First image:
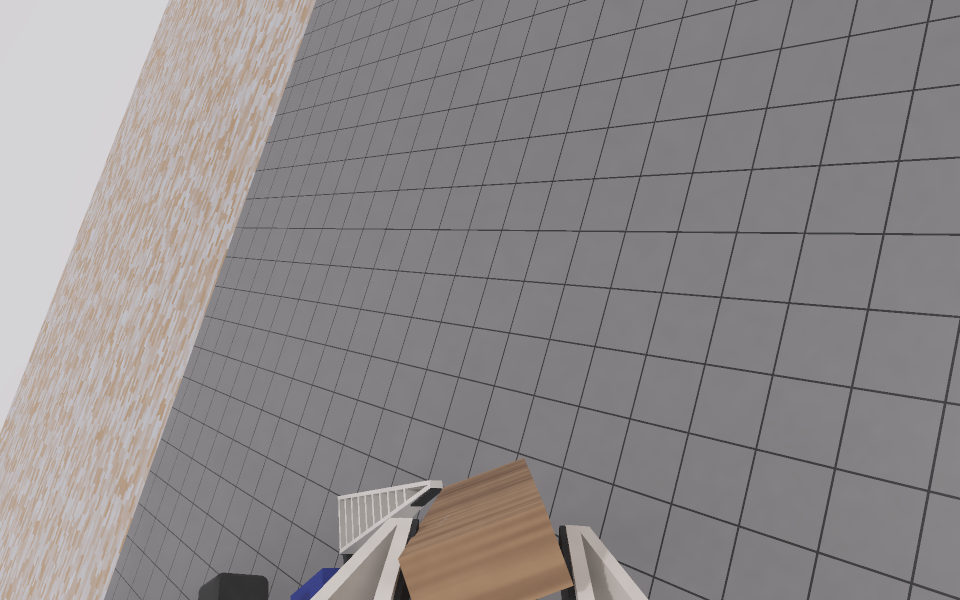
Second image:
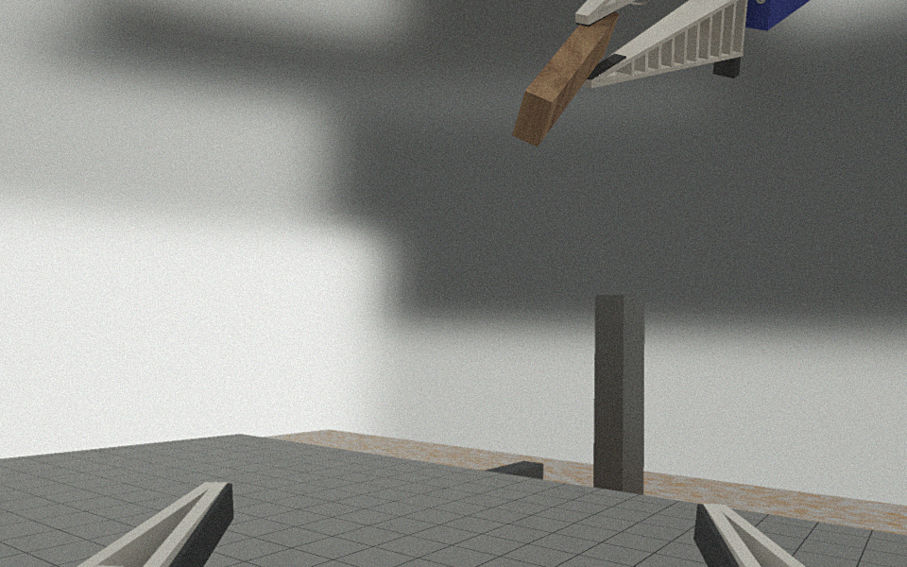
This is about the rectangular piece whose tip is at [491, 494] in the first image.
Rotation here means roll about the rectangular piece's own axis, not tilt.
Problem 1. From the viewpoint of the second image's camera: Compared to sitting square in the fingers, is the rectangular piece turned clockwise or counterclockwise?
clockwise
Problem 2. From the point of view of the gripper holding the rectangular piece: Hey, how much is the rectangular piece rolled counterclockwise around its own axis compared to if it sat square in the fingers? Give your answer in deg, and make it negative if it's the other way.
22.1
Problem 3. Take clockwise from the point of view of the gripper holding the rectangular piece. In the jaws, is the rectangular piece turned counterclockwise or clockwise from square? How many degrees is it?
counterclockwise, 22.1°
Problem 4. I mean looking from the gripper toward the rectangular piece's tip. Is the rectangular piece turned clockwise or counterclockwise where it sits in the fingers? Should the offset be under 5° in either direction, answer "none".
counterclockwise
